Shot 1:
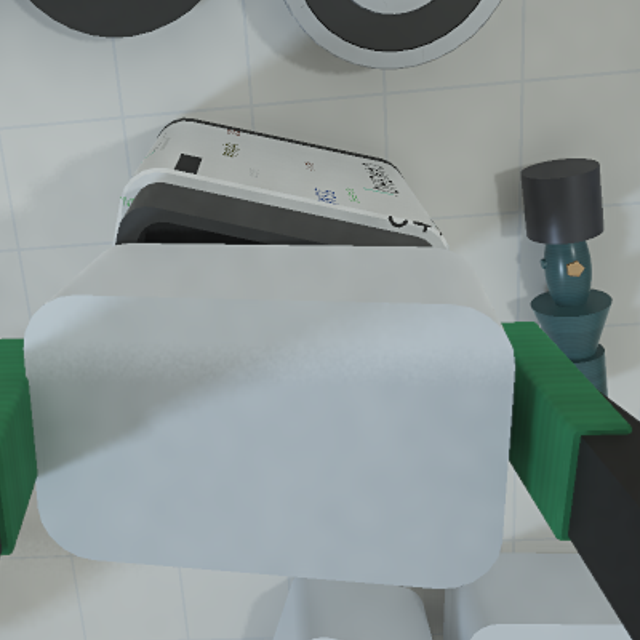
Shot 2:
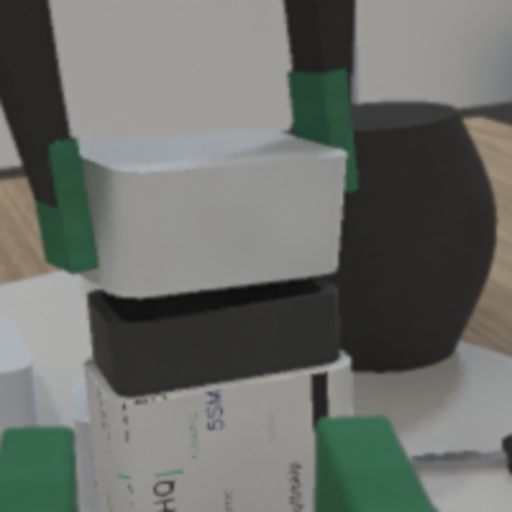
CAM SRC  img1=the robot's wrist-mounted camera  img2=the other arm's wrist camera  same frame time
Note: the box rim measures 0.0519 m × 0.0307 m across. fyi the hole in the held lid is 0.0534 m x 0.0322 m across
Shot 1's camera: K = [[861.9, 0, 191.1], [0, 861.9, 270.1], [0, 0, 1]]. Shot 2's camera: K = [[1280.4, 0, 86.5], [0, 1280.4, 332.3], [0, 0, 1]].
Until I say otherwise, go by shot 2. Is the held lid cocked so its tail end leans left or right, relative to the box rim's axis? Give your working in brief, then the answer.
Leading end at [197, 264]
20 mm back along its center line: [201, 177]
If it were straight, that would be at [191, 177]
The difference has a component of 10.6 px right
At about 4.57 px/mm, that's 10.6 / 4.57 = 2.3 mm
Its tail end leans asin(2.3 / 20) = 7° that way, so its leading end points left
Answer: Right
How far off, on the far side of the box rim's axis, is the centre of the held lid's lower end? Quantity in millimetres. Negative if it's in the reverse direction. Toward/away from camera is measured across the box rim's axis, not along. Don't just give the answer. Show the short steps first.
Shot 2: leading end at [197, 264], box rim at [208, 291]
Shot 1: leading end at [277, 362], box rim at [270, 330]
Let g be the gap along the axis, d the offset away from shot 2's camera, and s the offset to the right in shot 2
s ≈ -2.0 mm
In shot 2 it looks 6.2 mm out along the axis: 0.96 g + 0.29 d = 6.2
In shot 1 it looks 4.7 mm out along the axis: 0.39 g + 0.8 d - 0.46 s = 4.7
Solving: g = 5.9 mm, d = 1.8 mm
Answer: 1.8
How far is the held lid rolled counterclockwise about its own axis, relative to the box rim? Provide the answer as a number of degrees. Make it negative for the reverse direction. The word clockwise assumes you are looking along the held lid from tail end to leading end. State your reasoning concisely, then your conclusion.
Across its leading end, its midline runs from [82, 278] to [303, 252]
Matched to the box rim, that would run from [73, 270] to [317, 259]
So it's rolled about 14° counterclockwise
Answer: 14
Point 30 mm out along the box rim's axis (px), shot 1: [272, 426]
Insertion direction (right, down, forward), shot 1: [0.08, -0.32, 0.94]
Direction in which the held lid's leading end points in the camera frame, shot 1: [0.18, -0.27, 0.95]
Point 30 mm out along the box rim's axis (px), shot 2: [199, 159]
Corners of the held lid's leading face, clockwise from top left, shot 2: [48, 257], [261, 234], [350, 272], [120, 301]
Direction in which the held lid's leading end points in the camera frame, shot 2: [-0.02, 0.95, 0.32]
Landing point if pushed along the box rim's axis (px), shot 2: [199, 289]
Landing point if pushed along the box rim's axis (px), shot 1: [276, 346]
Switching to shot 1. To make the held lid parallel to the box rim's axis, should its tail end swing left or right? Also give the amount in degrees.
Right, 6°
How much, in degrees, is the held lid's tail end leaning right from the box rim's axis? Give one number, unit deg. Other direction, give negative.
-6
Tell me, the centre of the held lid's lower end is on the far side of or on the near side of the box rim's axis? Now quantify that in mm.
Far side, 2.7 mm
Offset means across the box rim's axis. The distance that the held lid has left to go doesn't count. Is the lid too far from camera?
Yes
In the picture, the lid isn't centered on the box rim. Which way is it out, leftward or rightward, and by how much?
Rightward, 0.8 mm
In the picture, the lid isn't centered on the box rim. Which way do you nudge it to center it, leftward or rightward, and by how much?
Leftward, 0.8 mm
